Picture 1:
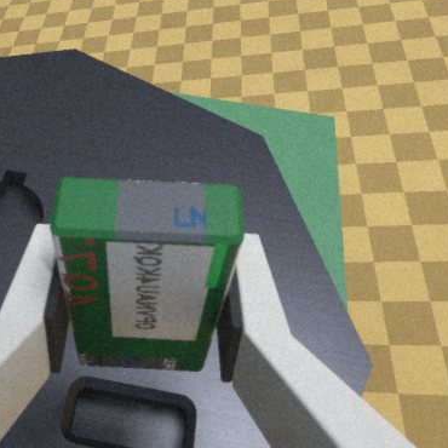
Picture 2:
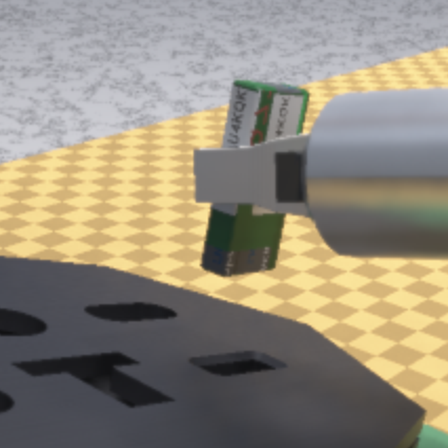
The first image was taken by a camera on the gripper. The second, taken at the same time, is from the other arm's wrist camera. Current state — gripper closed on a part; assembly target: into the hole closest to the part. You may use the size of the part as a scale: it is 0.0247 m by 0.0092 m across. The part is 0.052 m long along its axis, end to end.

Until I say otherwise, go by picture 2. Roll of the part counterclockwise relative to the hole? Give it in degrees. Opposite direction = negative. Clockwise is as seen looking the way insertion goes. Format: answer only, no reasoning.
+7
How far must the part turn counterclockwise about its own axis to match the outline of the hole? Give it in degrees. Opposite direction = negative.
-7
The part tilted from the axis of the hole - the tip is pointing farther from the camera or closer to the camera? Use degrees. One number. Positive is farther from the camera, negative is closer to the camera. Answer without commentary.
+2
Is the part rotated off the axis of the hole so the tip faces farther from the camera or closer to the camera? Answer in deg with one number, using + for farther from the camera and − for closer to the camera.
+2
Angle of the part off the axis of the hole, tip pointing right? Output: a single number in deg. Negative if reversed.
0
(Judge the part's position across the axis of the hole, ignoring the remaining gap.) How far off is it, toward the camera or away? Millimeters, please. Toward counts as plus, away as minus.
-5.2 mm
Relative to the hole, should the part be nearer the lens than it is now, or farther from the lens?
Nearer
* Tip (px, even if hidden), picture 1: (141, 346)
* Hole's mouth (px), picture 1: (129, 418)
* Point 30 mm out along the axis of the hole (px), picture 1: (134, 375)
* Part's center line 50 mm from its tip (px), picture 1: (147, 212)
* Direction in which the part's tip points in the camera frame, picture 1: [0.00, 0.62, 0.79]
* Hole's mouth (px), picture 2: (238, 362)
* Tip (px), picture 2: (238, 269)
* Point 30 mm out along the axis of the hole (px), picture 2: (259, 260)
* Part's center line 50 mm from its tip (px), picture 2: (271, 91)
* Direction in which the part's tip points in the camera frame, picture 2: [-0.22, 0.93, 0.28]
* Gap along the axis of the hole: 25.2 mm
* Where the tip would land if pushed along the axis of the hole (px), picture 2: (221, 354)
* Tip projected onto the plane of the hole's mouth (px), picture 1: (136, 385)
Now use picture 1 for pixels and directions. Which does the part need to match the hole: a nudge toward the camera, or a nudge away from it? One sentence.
It needs a nudge toward the camera.
